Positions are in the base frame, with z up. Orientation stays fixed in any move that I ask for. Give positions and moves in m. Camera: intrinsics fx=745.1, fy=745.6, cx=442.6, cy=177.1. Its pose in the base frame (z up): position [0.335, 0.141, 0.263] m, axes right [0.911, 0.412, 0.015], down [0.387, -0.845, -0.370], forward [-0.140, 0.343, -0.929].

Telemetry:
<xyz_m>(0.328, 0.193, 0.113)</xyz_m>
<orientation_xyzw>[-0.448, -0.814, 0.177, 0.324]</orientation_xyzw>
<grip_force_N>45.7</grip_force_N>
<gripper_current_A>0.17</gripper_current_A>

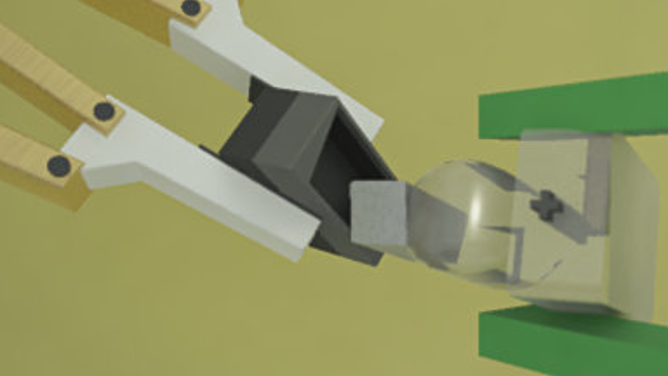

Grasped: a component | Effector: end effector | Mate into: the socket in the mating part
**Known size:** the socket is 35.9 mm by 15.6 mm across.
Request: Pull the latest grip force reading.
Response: 45.7 N
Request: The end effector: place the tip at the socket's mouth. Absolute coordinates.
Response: (0.318, 0.200, 0.111)
